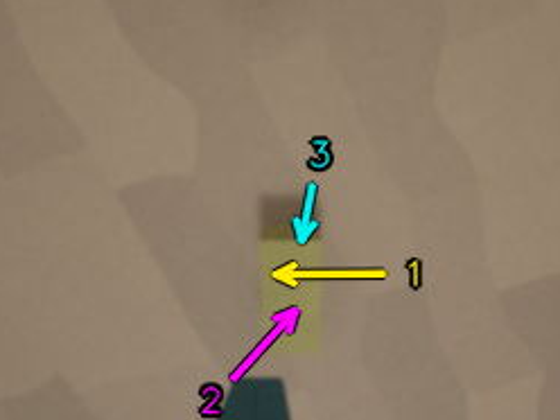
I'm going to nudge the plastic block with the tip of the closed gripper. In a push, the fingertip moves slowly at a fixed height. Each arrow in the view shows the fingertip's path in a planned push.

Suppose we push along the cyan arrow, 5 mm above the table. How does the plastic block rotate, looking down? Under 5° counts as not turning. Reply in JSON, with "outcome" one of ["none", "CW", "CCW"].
{"outcome": "none"}
